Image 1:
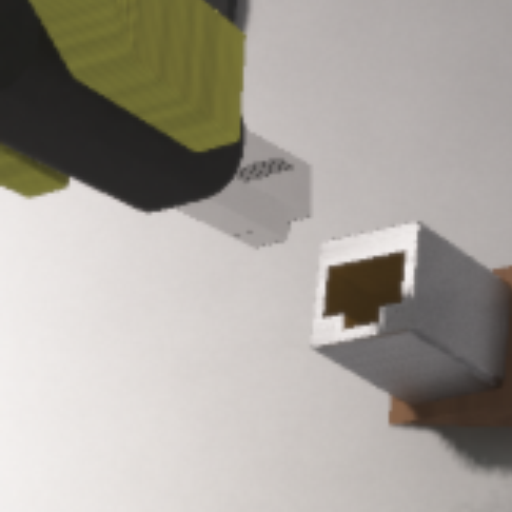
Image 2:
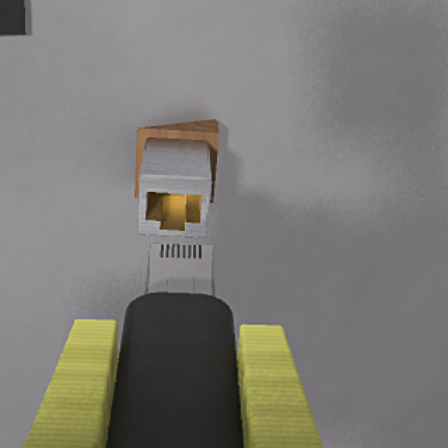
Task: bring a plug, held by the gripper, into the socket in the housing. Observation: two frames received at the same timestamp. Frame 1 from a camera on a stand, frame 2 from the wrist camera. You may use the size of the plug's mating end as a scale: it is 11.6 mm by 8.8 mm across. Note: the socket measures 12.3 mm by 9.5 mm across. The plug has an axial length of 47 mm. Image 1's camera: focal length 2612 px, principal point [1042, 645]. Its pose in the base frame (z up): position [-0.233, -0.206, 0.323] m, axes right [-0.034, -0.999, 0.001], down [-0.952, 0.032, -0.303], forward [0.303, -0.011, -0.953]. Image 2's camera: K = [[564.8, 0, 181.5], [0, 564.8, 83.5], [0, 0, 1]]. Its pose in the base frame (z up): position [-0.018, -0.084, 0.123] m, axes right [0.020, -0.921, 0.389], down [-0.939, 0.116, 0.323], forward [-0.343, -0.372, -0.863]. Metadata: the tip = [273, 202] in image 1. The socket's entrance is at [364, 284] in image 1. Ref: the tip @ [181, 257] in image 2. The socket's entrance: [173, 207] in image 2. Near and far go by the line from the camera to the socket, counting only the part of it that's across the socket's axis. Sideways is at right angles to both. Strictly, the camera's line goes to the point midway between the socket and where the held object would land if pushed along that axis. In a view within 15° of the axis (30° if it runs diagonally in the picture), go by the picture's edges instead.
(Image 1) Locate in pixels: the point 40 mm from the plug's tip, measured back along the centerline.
[22, 70]

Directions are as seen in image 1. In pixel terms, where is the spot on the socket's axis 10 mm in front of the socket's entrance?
[313, 251]

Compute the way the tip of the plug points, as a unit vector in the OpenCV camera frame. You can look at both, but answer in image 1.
[0.40, 0.20, 0.89]

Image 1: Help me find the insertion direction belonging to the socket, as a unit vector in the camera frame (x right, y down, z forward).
[0.40, 0.28, 0.87]

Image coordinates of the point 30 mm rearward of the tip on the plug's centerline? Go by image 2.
[176, 404]

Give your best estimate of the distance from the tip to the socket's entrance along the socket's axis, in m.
0.0200 m

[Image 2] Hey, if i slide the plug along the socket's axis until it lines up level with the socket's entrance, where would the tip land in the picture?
[182, 201]

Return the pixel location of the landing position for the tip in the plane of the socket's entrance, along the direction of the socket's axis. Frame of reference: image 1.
[377, 269]

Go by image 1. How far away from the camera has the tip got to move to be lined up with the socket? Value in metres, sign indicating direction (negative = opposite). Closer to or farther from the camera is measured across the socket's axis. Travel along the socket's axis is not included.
0.0005

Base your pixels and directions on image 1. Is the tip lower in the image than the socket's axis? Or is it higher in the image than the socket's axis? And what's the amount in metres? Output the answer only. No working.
Higher, 0.0025 m

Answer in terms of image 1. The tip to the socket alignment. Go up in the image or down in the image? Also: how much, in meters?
Down, 0.0025 m

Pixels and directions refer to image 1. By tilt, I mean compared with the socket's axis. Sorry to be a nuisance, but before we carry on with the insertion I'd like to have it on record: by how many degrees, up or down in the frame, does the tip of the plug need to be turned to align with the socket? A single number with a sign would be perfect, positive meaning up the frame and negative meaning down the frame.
-4°

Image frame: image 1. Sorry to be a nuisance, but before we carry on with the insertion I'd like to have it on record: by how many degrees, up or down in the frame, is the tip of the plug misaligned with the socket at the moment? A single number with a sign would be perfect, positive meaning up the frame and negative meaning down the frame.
+4°

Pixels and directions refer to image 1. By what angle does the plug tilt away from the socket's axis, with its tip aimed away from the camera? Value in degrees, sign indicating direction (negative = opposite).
3

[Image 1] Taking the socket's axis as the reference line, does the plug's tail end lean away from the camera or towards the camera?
Towards
